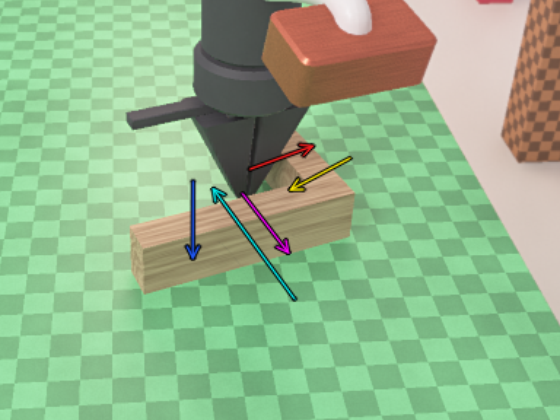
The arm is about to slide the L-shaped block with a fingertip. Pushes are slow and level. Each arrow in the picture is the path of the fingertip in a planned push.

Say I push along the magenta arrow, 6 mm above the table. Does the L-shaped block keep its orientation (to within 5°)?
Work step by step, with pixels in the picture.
The push goes from [242, 193] to [288, 252].
In the picture, it goes mostly down.
The center of mass is at [261, 197]. Projected to the push's height, it's at [260, 210].
The push's line passes through the center of mass.
Pushing down, through the center of mass, slides it with almost no turn.
Answer: Yes.
